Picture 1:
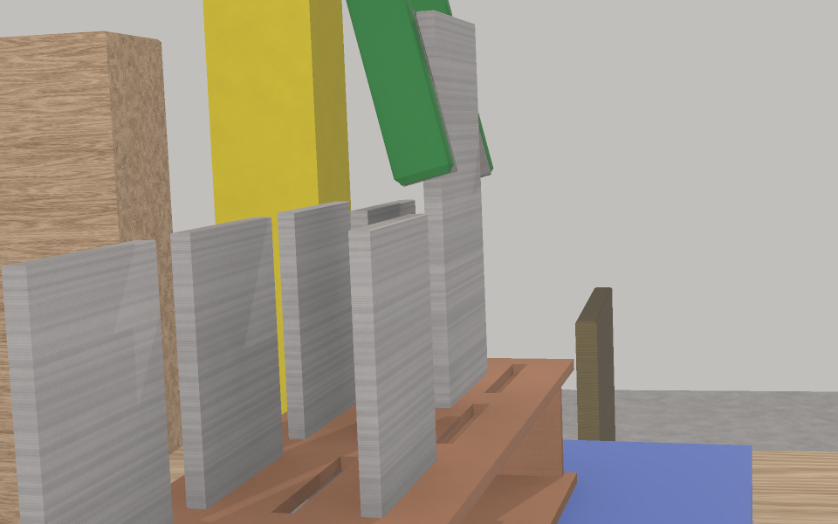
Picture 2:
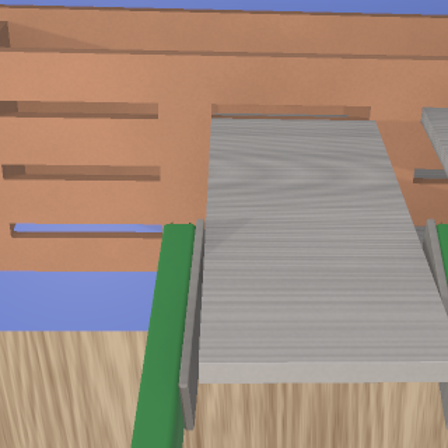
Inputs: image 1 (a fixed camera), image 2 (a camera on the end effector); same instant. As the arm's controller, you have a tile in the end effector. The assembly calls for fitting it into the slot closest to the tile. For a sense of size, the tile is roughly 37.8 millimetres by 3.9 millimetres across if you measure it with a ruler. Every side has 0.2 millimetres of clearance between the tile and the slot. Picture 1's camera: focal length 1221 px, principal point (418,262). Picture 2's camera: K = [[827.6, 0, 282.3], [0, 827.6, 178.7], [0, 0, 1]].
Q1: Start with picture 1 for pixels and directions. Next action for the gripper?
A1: It's lined up and straight, so push it straight in.
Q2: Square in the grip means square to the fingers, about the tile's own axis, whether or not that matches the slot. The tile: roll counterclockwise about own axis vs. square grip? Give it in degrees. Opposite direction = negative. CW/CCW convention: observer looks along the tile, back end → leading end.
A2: -2
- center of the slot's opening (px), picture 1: (463,422)
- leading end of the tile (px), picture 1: (462,389)
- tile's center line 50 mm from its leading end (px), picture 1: (453,170)
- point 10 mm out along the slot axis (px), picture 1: (462,379)
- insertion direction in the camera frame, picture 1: [0.04, 0.99, 0.11]
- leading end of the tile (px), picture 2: (293,126)
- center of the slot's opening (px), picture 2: (291,113)
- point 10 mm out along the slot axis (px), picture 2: (293,130)
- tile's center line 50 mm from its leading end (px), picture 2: (311,244)
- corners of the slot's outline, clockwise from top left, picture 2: (211,103), (370,106), (369,122), (211,120)
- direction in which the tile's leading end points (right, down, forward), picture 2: [-0.05, -0.48, 0.88]
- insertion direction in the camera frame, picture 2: [-0.05, -0.47, 0.88]
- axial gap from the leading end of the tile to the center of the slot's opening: 8 mm
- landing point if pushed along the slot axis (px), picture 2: (291,113)
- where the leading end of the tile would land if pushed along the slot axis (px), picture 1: (463,422)
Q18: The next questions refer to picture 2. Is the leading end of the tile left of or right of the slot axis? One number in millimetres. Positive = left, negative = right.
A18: 0
